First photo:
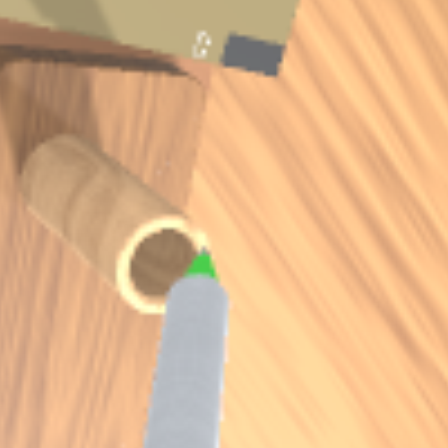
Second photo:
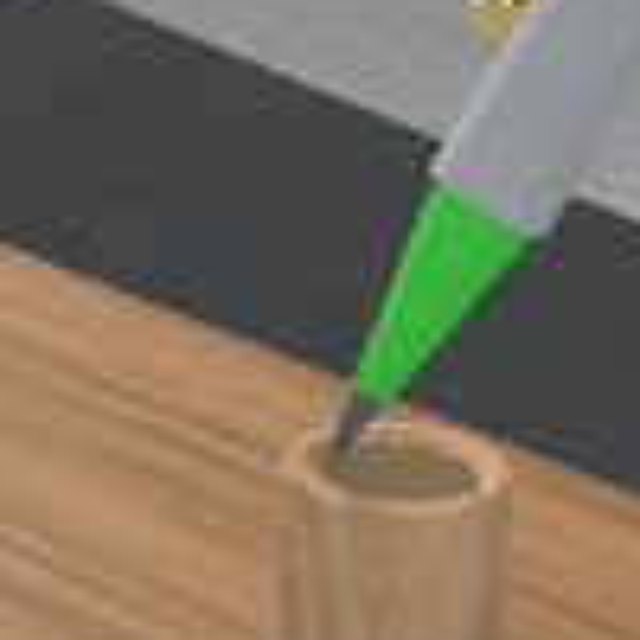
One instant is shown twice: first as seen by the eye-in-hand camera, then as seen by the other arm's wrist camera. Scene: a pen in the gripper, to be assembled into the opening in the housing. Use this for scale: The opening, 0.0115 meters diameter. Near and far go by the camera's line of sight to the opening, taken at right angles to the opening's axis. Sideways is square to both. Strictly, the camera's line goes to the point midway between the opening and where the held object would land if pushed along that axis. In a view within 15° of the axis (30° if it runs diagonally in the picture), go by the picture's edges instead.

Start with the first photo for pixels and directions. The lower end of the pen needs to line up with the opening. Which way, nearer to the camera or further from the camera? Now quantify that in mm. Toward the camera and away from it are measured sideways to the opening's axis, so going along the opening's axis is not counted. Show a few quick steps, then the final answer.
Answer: The first photo: leading end at (204, 249), opening at (165, 265)
The second photo: leading end at (332, 453), opening at (399, 463)
Let g be the gap along the axis, d the offset away from the first photo's camera, and s the offset downward in the first photo
s ≈ -5.7 mm
In the first photo it looks 2.9 mm out along the axis: 0.54 g + 0.84 d + 0.02 s = 2.9
In the second photo it looks 0.3 mm out along the axis: 0.92 g + 0.17 d + 0.35 s = 0.3
Solving: g = 2.1 mm, d = 2.3 mm
Final answer: 2.3 mm nearer
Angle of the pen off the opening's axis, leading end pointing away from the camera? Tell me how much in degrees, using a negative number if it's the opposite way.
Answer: 21
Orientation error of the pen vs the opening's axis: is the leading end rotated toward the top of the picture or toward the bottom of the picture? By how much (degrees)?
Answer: 19° up
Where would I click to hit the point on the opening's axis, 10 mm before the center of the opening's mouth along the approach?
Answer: (193, 289)
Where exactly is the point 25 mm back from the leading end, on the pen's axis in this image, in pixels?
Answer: (196, 317)
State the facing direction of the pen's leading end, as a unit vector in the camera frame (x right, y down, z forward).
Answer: [0.00, -0.41, 0.91]
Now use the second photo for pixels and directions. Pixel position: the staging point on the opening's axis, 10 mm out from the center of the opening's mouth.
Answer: (410, 329)
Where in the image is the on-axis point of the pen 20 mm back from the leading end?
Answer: (486, 204)
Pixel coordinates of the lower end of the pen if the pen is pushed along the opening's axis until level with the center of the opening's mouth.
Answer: (330, 480)
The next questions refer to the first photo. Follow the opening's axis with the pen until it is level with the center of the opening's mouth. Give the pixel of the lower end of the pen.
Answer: (199, 245)
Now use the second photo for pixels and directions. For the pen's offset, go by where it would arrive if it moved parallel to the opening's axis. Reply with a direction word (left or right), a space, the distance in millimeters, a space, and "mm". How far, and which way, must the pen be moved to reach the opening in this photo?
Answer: right 4.6 mm
